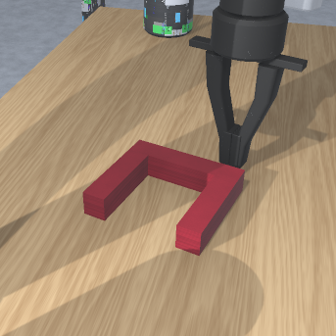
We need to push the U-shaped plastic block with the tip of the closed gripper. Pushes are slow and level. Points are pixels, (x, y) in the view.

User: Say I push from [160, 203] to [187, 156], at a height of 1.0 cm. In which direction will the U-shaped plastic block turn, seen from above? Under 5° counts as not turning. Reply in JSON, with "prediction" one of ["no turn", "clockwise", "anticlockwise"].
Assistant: {"prediction": "no turn"}

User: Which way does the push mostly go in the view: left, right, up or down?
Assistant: up
